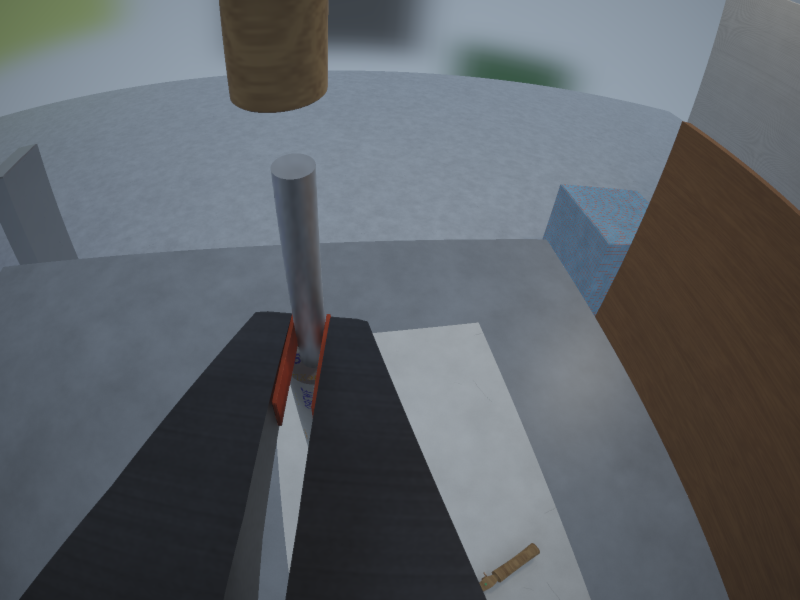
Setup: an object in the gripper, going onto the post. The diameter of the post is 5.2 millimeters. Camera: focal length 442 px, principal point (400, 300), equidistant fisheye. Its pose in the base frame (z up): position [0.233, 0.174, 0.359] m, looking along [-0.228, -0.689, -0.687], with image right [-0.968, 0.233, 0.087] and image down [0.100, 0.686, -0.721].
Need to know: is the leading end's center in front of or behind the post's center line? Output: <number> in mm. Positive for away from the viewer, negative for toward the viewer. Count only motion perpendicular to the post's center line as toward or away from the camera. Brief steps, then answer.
Leading end at (278, 92), post at (293, 165)
Gap along the axis ≈ 8.7 mm
Pushed straight on, it lands at (284, 160)
Its miss has a component of 6.8 px away from the viewer
Scale that way ≈ 4.88 px/mm
Offset = 6.8 / 4.88 = 1.4 mm
=> +1.4

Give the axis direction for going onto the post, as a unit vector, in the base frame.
[-0.03, -0.15, -0.99]

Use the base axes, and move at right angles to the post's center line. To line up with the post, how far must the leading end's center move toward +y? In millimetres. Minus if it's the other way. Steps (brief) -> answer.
Move to the right ≈ 1.0 mm, along [-1.00, -0.01, 0.03]
Move away from the viewer ≈ -1.4 mm, along [0.02, -0.99, 0.15]
y: 1.0 × -0.01 + -1.4 × -0.99 = 1.4 mm
=> +1.4

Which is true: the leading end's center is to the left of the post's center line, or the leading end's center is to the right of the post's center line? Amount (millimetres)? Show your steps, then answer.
Leading end at (278, 92), post at (293, 165)
Gap along the axis ≈ 8.7 mm
Pushed straight on, it lands at (284, 160)
Its miss has a component of 8.4 px to the left
Scale that way ≈ 8.72 px/mm
Offset = 8.4 / 8.72 = 1.0 mm
=> 1.0 mm left

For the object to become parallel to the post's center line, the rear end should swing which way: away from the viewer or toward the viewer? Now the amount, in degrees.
1° toward

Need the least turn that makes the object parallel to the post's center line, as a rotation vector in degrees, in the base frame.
[-1, 0, 0]
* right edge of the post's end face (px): (315, 163)
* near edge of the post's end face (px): (294, 179)
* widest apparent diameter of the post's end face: 45 px
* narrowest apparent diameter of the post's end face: 26 px
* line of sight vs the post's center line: 55°
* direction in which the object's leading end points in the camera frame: [-0.08, 0.62, 0.78]
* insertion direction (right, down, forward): [-0.09, 0.61, 0.79]
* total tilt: 1°
